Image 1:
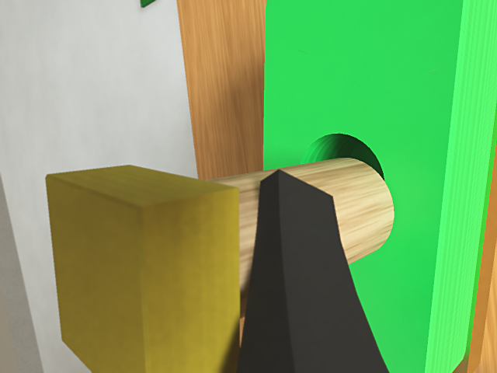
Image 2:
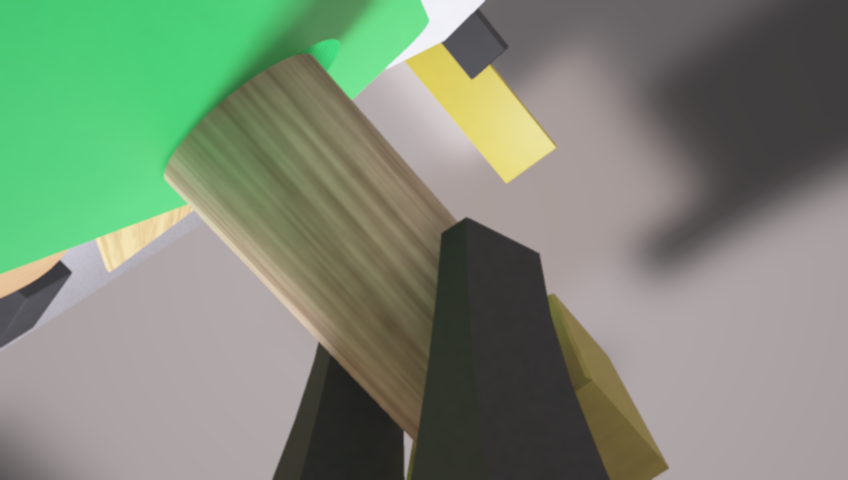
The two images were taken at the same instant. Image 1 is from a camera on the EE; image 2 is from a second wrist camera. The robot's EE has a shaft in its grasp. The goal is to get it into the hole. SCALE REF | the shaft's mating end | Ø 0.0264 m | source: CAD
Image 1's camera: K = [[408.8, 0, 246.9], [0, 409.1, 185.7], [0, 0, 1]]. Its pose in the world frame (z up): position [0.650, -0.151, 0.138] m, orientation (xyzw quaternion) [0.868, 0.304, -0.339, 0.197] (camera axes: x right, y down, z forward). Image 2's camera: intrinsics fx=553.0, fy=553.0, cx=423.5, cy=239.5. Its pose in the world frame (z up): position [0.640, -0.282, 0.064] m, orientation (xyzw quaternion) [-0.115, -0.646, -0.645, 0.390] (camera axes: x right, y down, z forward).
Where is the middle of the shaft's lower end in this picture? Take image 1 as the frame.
(346, 207)
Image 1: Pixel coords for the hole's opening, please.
(337, 184)
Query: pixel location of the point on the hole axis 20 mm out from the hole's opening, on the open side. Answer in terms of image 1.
(289, 195)
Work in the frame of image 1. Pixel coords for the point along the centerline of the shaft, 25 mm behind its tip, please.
(284, 227)
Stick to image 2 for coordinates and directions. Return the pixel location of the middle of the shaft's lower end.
(243, 120)
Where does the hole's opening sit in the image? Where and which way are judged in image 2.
(271, 103)
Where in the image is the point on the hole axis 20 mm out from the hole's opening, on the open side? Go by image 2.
(361, 204)
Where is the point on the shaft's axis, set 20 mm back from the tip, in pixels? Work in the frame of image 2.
(340, 226)
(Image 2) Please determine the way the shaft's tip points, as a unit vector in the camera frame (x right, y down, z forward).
[-0.66, -0.74, -0.13]
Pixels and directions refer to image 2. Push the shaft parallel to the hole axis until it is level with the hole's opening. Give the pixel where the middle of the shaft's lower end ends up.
(241, 118)
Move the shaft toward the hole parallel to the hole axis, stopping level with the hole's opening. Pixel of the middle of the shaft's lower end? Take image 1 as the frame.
(346, 207)
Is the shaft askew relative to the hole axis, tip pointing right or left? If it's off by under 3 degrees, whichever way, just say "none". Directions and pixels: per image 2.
none
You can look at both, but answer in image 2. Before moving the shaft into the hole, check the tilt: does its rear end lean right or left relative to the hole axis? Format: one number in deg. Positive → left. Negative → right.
0
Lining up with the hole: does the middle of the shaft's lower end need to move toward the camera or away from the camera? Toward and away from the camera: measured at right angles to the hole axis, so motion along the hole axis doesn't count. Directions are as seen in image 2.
Away
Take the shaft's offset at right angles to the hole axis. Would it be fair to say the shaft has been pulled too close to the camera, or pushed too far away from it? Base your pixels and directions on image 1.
pulled
